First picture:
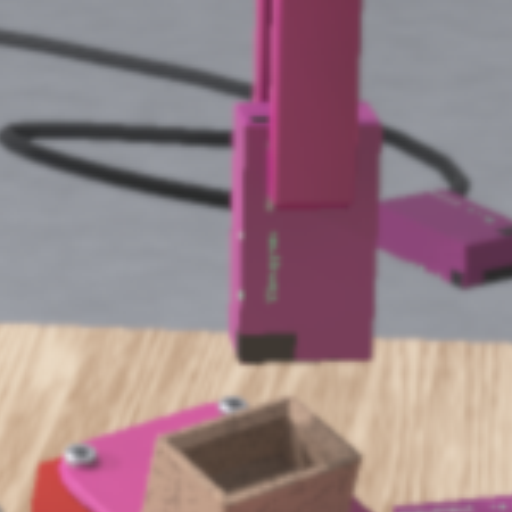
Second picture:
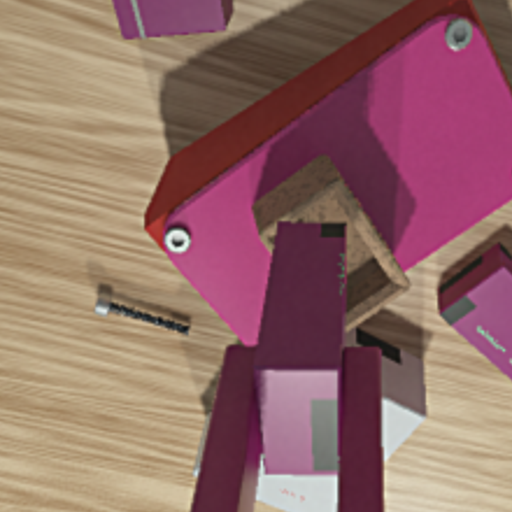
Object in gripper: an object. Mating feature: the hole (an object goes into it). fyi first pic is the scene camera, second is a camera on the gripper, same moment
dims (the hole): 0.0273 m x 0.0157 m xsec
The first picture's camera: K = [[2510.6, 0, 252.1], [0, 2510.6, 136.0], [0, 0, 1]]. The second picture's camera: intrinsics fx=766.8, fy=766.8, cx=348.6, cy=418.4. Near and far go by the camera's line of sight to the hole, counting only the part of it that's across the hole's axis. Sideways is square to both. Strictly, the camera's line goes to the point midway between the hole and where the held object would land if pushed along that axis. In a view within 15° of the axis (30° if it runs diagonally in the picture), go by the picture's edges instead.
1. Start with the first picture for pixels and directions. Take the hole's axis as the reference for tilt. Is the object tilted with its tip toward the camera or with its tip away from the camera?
It's tilted 10° with its tip toward the camera.
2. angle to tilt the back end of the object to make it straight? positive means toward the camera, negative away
+10°
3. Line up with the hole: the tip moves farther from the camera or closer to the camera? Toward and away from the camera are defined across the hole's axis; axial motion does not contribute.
Closer
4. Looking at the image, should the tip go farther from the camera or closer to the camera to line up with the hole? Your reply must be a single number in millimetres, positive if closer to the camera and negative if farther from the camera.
9.7
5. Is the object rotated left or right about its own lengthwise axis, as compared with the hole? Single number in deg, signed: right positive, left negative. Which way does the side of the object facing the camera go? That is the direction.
-32
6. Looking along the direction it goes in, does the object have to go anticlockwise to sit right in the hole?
Yes
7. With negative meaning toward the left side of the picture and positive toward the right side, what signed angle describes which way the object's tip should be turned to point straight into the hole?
-10°
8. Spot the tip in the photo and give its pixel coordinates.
(300, 350)
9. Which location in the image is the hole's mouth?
(260, 446)
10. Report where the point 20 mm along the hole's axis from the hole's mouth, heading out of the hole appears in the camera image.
(280, 359)
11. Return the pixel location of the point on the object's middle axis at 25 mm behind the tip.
(304, 225)
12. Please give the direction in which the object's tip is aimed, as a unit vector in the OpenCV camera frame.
[-0.02, 0.96, 0.29]
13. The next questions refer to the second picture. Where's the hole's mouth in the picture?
(338, 262)
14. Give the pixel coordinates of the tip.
(313, 274)
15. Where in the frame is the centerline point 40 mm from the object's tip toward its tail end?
(302, 398)
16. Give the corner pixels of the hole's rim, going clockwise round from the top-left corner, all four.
(278, 238), (334, 198), (394, 285), (341, 320)
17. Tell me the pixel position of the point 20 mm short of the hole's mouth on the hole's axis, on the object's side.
(355, 300)
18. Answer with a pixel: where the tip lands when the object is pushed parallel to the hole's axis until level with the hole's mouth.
(301, 243)
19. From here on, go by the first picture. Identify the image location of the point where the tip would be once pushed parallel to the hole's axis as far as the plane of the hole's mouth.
(283, 422)
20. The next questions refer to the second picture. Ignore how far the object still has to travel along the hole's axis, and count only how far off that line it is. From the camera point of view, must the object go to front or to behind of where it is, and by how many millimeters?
To behind, 8.2 mm
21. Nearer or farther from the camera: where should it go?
farther
